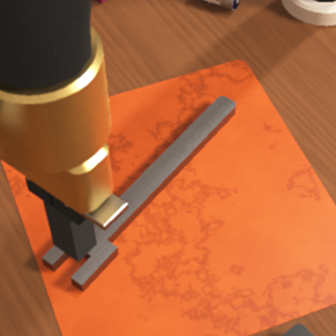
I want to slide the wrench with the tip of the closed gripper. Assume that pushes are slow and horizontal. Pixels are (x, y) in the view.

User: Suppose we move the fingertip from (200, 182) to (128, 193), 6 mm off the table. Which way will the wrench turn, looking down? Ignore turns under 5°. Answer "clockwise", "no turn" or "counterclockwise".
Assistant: no turn
